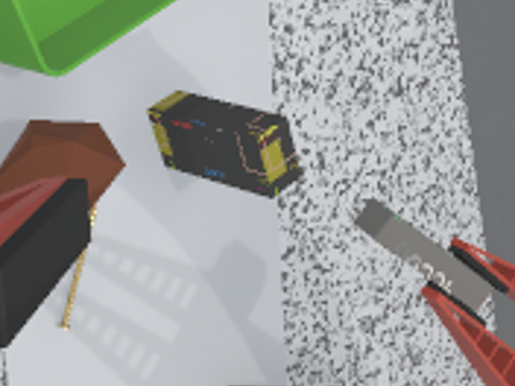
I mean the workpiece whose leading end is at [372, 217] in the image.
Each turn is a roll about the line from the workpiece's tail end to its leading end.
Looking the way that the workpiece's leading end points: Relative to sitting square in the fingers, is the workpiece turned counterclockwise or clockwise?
counterclockwise

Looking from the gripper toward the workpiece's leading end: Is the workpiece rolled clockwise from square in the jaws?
no
